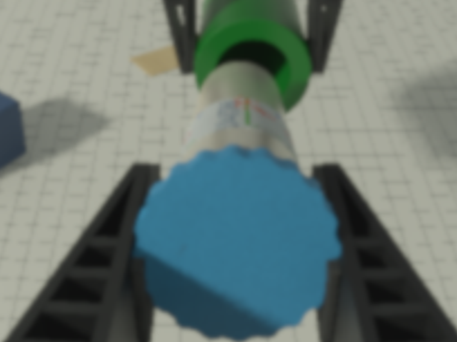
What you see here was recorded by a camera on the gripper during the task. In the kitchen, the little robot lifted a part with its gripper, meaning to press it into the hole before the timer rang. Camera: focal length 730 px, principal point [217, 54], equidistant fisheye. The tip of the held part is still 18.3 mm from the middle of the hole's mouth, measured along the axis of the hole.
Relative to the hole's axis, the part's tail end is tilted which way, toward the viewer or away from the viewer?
Toward

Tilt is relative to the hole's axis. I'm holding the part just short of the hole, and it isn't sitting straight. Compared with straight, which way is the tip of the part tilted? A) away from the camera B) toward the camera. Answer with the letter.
A

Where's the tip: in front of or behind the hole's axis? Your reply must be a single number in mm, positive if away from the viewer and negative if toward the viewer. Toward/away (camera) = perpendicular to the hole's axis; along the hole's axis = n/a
-0.4

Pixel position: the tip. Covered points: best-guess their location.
[239, 101]

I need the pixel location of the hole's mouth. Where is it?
[252, 73]

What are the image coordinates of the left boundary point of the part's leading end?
[203, 102]

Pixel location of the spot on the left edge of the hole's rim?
[214, 74]

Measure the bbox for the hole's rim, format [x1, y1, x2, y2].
[214, 38, 291, 107]

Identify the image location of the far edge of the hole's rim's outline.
[253, 107]

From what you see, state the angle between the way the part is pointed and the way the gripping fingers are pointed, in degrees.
17

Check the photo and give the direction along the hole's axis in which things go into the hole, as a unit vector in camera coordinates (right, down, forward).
[0.02, -0.40, 0.92]

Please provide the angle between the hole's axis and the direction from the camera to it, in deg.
25

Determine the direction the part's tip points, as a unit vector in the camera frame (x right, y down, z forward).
[0.03, -0.13, 0.99]

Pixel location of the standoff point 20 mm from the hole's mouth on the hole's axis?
[254, 105]

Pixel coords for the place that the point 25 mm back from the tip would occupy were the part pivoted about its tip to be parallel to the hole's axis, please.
[240, 149]

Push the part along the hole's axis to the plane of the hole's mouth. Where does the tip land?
[239, 73]
